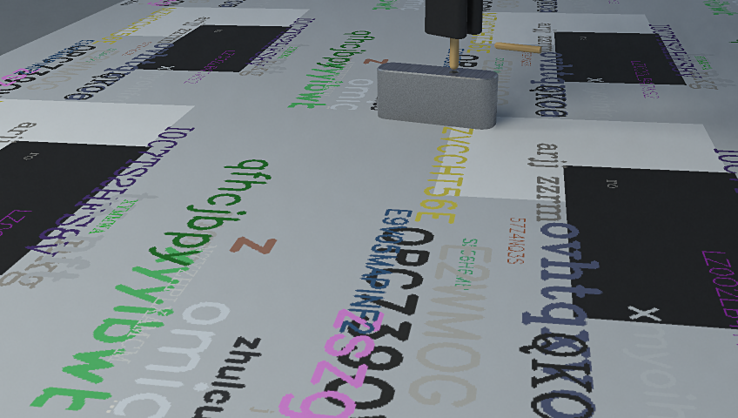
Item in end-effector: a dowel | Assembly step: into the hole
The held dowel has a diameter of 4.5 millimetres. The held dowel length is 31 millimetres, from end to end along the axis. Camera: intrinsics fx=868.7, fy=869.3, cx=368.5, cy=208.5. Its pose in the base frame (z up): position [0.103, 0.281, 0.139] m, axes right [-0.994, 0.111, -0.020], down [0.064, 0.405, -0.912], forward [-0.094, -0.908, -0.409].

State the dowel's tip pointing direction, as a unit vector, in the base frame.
[0.00, 0.00, -1.00]
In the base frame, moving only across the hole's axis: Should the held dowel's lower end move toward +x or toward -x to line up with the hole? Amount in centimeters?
0.00 cm
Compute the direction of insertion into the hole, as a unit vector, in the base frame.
[0.00, 0.00, -1.00]
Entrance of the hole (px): (454, 71)
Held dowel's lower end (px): (454, 69)
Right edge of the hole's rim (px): (459, 71)
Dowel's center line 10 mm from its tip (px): (454, 49)
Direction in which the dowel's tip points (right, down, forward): [0.02, 0.91, 0.41]
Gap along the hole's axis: 0.13 cm
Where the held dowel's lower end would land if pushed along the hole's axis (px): (454, 71)
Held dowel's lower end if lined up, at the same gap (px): (454, 69)
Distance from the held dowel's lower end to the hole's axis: 0.01 cm
